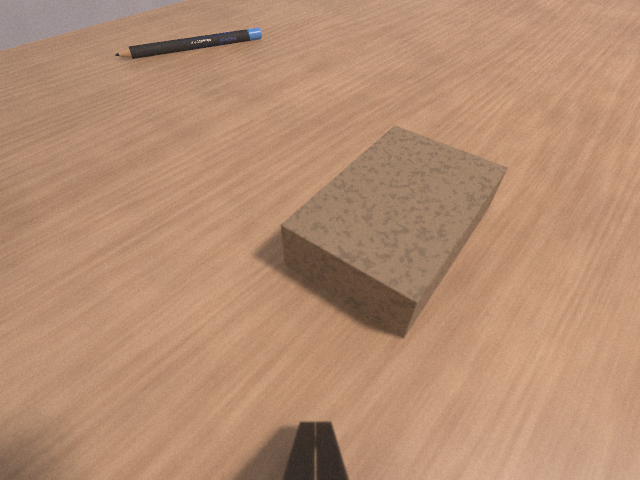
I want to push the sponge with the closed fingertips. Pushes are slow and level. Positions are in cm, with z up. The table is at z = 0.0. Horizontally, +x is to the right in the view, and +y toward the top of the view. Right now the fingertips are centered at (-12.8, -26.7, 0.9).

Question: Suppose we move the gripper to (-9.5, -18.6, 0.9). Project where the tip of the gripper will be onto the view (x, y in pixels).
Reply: (387, 239)

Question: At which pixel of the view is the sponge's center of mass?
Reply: (398, 215)

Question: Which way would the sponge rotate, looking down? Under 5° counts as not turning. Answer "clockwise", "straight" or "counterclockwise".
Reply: straight
